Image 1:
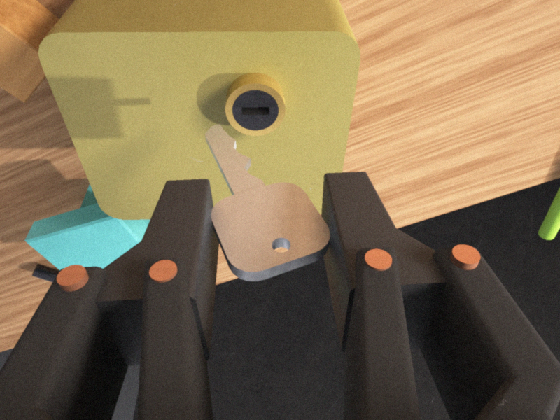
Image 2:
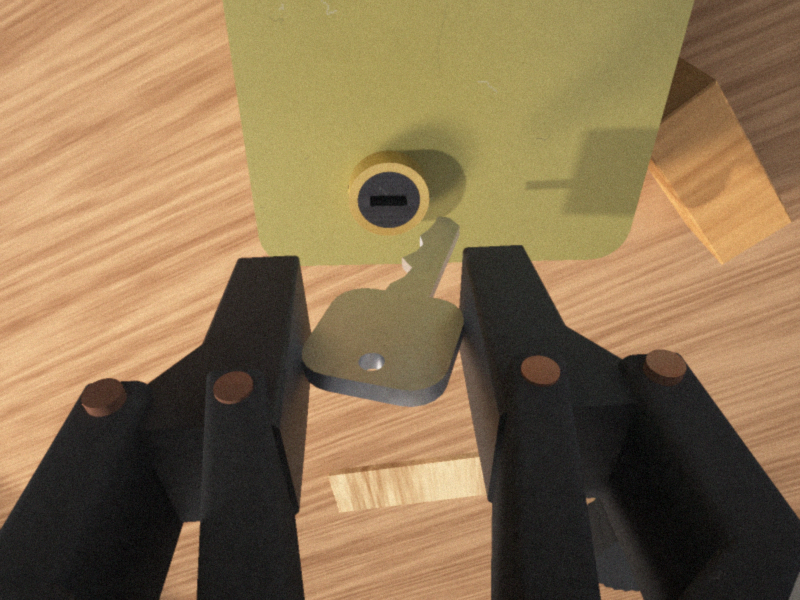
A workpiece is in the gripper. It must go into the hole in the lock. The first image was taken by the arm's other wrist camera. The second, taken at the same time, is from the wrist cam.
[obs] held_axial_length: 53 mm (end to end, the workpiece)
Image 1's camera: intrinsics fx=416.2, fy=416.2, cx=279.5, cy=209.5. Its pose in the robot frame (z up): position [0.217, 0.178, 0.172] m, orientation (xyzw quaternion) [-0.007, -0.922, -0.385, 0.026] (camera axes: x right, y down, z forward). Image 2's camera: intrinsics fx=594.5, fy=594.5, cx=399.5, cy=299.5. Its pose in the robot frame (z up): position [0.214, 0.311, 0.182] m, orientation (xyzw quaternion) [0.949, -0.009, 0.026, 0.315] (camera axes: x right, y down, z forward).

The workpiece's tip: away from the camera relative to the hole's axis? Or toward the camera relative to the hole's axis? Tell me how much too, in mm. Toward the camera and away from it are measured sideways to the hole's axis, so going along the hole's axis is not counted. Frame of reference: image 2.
Away, 2.2 mm
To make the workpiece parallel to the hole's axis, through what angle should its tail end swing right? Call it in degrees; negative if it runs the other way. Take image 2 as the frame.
19
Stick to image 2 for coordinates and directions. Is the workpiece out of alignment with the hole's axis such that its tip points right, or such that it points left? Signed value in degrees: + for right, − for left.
19
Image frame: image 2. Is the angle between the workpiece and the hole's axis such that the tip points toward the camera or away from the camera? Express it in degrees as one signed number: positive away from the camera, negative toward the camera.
4
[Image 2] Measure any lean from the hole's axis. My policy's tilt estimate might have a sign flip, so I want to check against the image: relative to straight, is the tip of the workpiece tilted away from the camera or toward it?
The tip is tilted away from the camera.
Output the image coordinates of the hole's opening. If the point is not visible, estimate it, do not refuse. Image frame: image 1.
(255, 110)
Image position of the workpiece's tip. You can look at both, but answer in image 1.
(216, 128)
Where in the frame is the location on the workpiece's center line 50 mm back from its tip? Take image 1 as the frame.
(284, 255)
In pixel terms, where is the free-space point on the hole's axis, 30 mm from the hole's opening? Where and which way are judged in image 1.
(257, 174)
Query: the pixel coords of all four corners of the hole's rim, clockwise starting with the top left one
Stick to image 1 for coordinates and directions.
(241, 107), (269, 107), (269, 114), (241, 114)
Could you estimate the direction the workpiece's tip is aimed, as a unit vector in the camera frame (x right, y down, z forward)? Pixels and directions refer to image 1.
[-0.38, -0.66, 0.64]
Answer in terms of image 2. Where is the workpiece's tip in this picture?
(443, 221)
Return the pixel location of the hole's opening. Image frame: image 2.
(388, 200)
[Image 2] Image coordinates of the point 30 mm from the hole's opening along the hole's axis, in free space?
(395, 275)
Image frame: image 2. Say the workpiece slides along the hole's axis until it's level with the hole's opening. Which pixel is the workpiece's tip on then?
(438, 201)
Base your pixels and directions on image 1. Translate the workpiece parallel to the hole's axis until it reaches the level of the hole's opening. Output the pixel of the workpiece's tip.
(218, 110)
